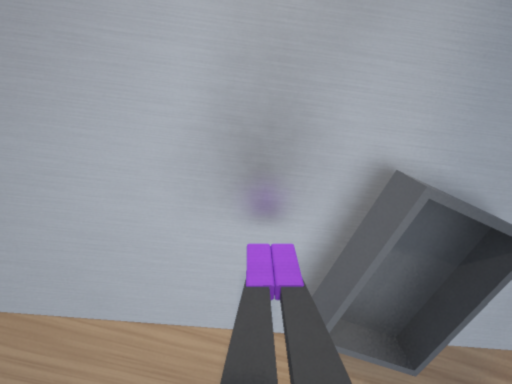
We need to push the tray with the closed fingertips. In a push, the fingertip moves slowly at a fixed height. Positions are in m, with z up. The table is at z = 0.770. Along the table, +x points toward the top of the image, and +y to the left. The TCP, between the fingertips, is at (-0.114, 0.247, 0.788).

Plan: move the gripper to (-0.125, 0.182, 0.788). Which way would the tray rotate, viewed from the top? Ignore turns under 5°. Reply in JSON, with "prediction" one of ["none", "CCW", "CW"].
{"prediction": "CW"}
